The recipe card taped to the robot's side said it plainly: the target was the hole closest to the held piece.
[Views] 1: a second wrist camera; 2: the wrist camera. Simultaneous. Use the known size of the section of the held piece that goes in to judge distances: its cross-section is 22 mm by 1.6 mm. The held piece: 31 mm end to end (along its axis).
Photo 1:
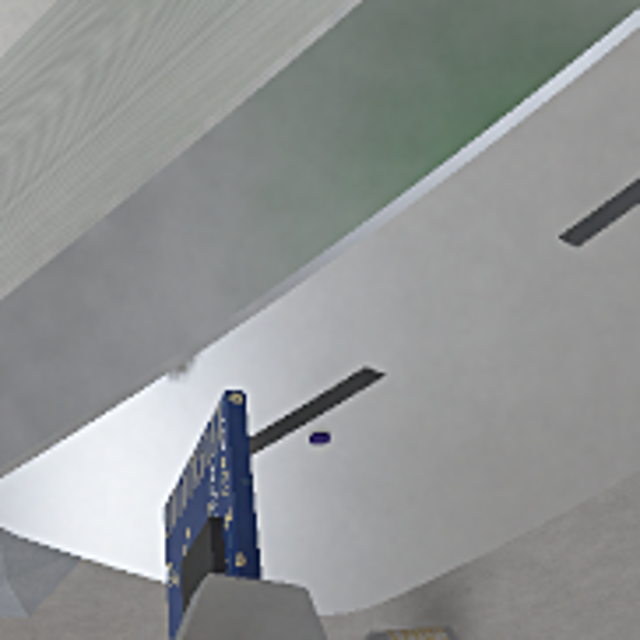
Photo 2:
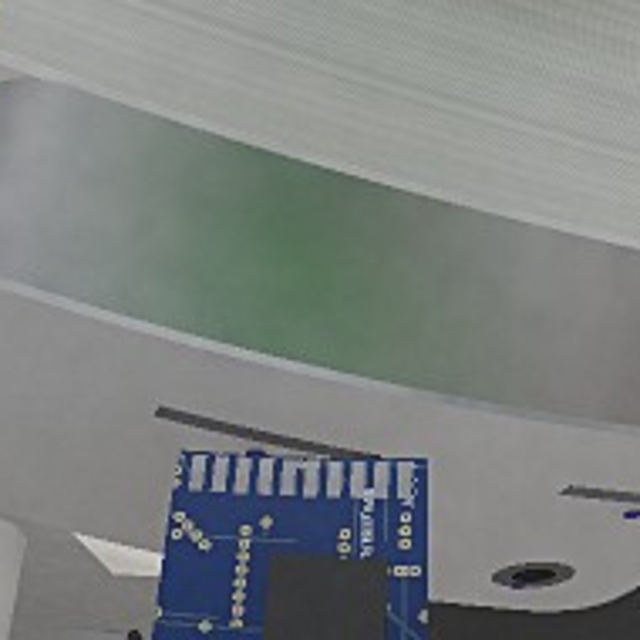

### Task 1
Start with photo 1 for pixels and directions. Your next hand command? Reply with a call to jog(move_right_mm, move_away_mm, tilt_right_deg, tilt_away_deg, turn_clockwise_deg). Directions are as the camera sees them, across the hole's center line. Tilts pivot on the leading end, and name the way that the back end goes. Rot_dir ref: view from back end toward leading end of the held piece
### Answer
jog(7.8, 7.6, 0, -1, 26)
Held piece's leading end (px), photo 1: (200, 453)
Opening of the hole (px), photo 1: (287, 424)
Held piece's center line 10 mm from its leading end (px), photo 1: (207, 556)
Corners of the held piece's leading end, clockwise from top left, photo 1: (225, 388), (244, 390), (180, 507), (163, 505)
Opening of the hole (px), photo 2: (268, 438)
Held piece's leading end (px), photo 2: (302, 459)
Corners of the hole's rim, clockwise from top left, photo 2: (159, 405), (382, 455), (371, 465), (152, 415)
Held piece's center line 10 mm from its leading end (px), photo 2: (294, 561)
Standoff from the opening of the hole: 6.8 mm
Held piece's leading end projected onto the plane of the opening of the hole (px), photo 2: (307, 394)
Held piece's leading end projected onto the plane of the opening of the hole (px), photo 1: (197, 388)
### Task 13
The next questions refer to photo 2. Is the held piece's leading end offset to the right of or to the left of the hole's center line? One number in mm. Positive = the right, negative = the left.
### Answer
3.3
